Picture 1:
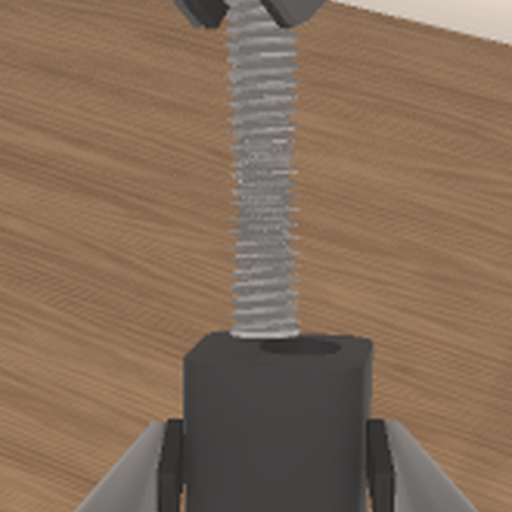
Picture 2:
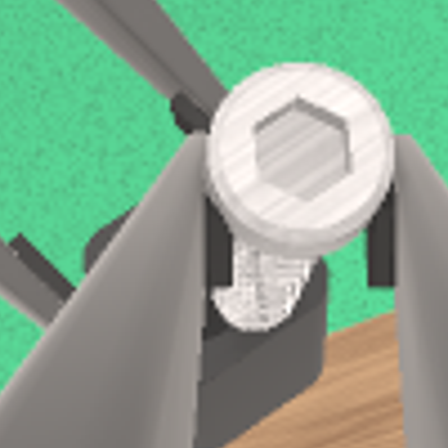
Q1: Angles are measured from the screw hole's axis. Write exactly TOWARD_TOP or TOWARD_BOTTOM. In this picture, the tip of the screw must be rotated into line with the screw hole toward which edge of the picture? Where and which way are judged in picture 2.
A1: TOWARD_BOTTOM

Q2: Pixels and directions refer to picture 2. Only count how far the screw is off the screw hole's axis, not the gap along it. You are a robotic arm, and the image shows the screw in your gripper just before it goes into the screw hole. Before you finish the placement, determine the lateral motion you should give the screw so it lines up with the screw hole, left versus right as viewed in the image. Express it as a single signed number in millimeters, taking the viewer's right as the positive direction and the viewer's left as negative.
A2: -6.5 mm

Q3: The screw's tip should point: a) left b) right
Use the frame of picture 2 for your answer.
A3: b
